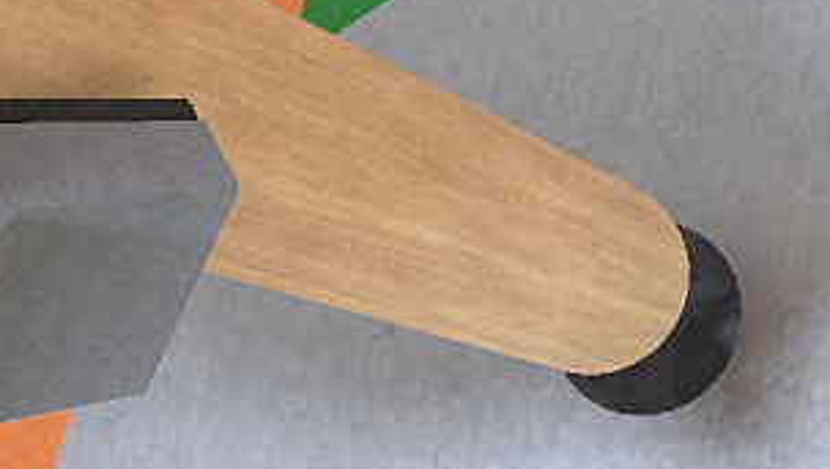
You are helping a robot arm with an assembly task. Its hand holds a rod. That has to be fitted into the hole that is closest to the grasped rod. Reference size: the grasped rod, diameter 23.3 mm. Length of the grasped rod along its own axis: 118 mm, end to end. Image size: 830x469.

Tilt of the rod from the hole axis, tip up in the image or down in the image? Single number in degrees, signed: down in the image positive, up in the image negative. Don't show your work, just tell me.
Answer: -2.3

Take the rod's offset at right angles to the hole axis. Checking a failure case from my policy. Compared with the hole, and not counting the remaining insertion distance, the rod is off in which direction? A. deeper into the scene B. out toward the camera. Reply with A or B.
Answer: A

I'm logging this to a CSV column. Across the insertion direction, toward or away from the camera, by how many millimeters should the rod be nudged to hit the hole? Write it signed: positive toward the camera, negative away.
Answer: 2.0

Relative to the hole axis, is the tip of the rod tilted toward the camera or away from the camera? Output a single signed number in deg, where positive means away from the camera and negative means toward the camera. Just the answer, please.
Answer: +7.8

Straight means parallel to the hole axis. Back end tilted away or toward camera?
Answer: toward
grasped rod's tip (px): (588, 274)
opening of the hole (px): (641, 316)
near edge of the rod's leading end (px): (679, 317)
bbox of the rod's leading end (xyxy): [495, 178, 689, 373]
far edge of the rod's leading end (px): (505, 235)
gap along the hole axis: 10.9 mm
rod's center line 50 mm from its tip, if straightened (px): (326, 147)
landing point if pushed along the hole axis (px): (634, 297)
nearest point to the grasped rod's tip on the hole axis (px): (595, 294)
